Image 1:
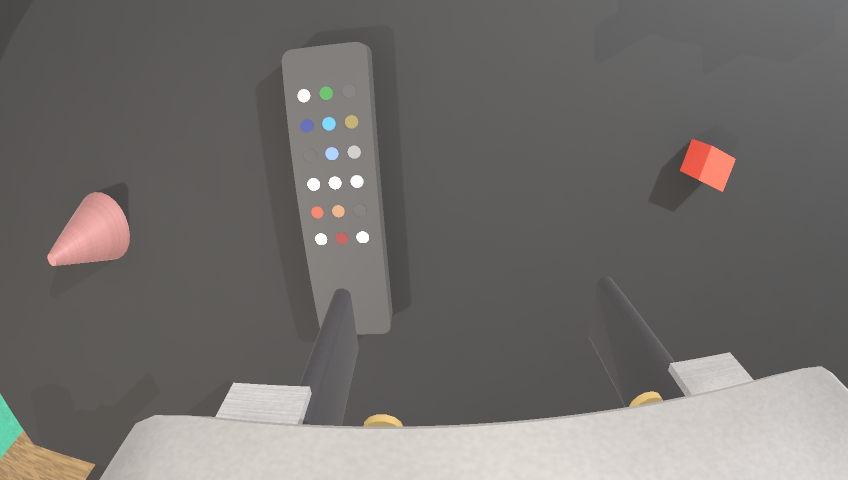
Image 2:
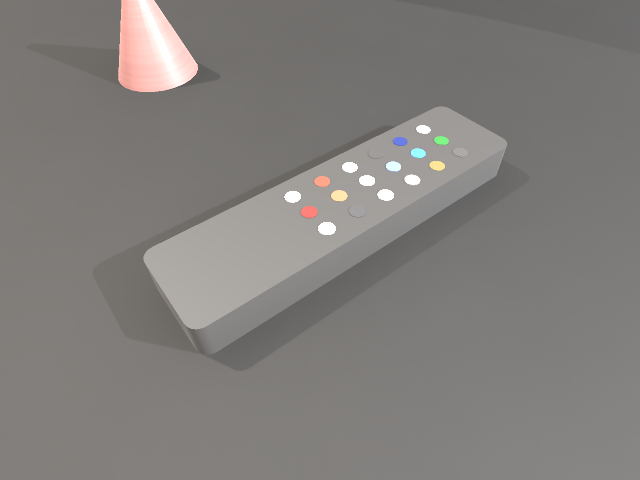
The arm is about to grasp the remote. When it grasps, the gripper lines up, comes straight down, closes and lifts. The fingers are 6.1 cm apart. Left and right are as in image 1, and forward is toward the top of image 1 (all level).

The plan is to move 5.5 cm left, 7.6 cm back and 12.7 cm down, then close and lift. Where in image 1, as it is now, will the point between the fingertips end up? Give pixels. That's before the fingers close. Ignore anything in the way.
(354, 308)

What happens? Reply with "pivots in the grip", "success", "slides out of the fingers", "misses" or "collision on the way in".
misses

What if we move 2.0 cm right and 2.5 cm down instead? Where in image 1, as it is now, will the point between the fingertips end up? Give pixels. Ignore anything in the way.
(531, 272)

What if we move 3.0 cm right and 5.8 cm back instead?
(553, 457)

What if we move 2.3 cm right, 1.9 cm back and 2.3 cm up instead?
(577, 434)

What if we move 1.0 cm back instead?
(474, 349)
